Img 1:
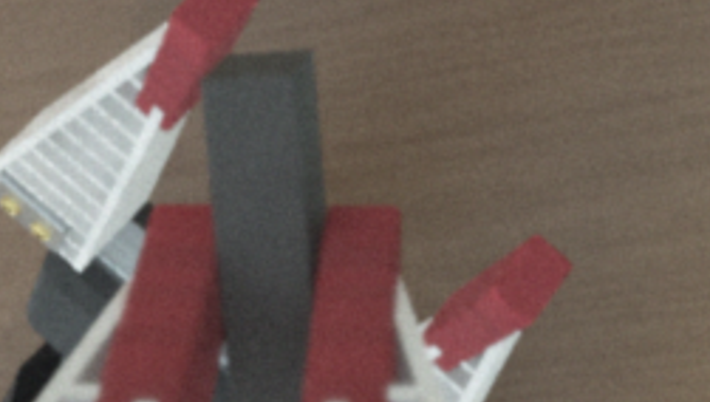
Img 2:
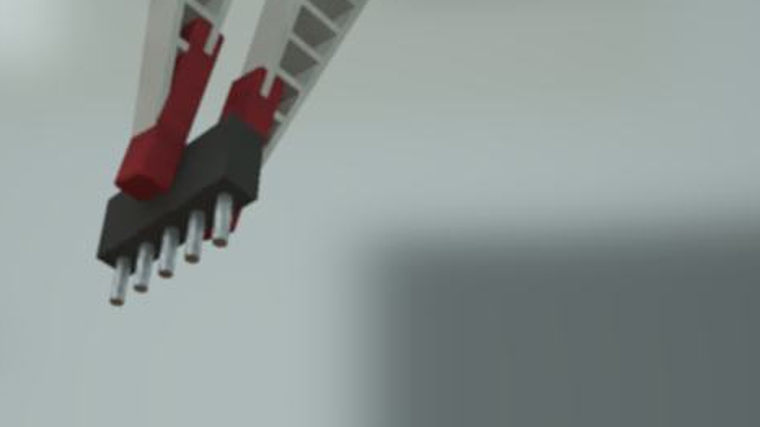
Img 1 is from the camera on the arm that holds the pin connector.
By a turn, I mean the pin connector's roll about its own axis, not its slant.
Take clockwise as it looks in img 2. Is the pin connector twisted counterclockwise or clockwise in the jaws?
clockwise

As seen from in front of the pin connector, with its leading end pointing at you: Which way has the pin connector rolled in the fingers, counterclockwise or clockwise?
clockwise
